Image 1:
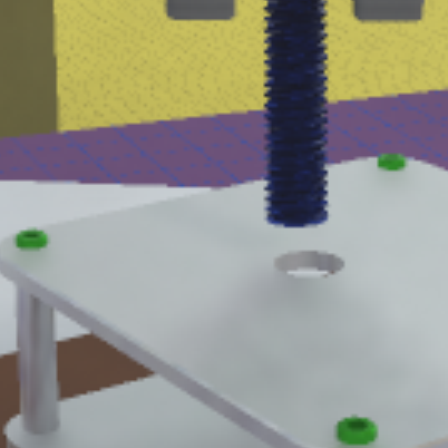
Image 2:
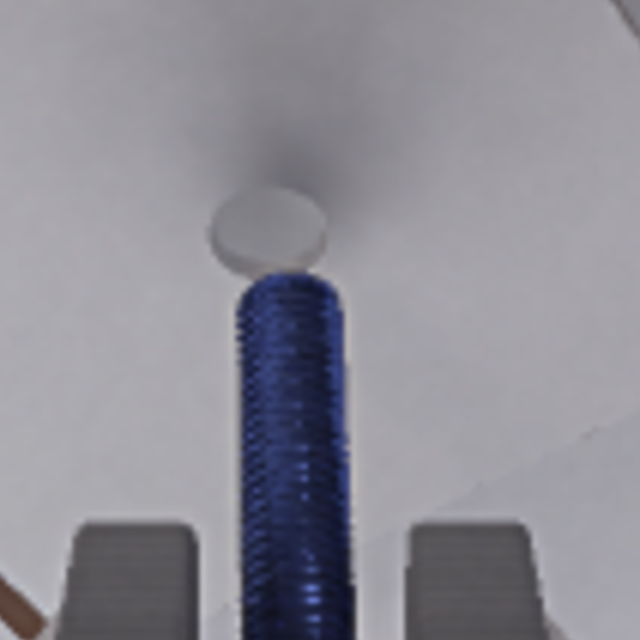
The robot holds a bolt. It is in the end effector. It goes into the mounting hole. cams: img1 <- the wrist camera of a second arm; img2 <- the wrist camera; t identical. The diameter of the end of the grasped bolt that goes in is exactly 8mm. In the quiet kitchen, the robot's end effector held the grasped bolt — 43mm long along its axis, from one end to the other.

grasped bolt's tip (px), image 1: (296, 220)
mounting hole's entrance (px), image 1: (309, 263)
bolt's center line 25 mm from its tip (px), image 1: (295, 15)
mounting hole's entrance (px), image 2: (268, 235)
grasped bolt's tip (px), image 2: (290, 306)
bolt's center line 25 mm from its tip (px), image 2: (297, 580)
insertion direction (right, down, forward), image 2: [-0.01, -0.73, 0.69]
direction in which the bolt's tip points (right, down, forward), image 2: [-0.02, -0.80, 0.60]
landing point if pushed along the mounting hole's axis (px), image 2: (289, 265)
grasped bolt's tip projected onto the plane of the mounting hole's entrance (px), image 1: (295, 255)
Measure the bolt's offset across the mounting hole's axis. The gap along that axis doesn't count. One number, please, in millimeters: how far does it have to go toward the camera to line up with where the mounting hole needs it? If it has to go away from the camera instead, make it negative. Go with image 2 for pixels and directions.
+2.9 mm
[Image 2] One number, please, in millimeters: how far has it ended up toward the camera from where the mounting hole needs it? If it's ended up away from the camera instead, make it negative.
-2.9 mm
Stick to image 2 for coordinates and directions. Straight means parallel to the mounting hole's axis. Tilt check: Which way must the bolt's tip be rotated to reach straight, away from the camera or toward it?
The tip must be rotated 7° away from the camera.
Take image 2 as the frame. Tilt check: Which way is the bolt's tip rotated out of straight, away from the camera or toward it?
The tip is rotated 7° toward the camera.
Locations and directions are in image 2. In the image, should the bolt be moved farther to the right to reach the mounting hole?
No
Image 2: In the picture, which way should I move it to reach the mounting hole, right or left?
left
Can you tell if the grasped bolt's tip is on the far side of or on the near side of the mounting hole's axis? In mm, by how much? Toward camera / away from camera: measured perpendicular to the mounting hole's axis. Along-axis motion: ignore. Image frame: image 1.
far side, 2.8 mm
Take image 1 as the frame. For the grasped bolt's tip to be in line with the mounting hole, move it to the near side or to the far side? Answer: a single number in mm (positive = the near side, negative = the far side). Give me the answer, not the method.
2.8
